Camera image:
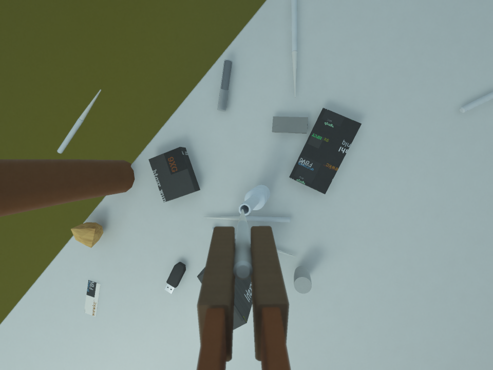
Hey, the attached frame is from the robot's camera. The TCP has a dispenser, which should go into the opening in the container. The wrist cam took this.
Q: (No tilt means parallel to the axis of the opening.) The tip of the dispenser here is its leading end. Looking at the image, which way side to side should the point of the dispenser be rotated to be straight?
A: Right
